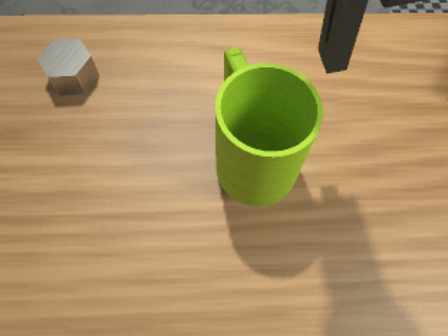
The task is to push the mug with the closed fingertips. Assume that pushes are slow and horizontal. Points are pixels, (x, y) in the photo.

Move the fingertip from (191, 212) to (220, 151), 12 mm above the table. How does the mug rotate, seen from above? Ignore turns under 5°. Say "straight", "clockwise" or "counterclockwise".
clockwise
